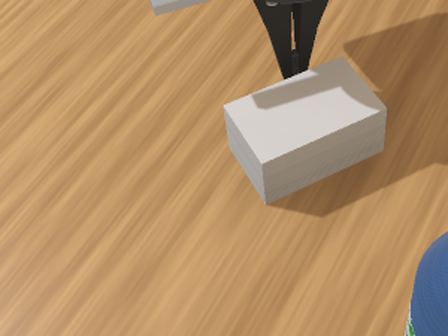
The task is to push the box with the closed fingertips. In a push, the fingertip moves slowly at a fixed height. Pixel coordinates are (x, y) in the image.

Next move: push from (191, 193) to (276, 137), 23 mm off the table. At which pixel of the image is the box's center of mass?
(305, 128)

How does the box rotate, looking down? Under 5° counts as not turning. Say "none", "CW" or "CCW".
none
